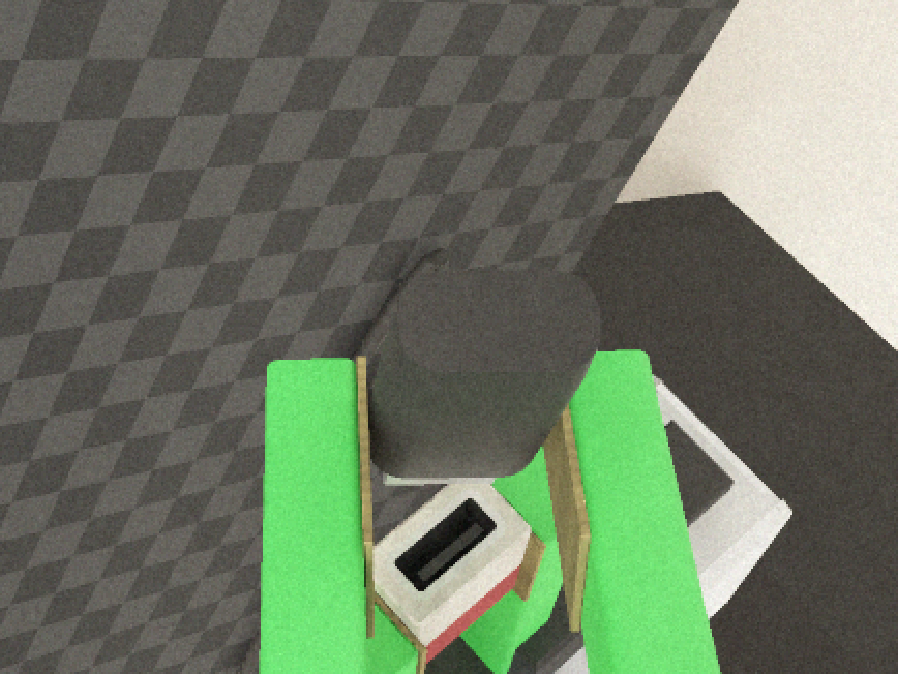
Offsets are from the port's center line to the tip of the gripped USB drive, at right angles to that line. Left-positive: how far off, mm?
2.1 mm
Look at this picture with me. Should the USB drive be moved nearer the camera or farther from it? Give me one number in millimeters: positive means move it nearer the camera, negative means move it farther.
+2.3 mm
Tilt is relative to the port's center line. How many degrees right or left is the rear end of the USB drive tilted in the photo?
4.5° right.
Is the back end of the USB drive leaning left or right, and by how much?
Right, 4.5°
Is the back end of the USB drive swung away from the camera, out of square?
No
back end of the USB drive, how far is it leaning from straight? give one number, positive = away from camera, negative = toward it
-4.8°
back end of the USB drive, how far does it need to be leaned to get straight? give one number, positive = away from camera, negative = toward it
+4.8°
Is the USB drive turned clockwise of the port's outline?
Yes.
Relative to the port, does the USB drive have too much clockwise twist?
Yes.
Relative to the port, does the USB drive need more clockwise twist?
No.
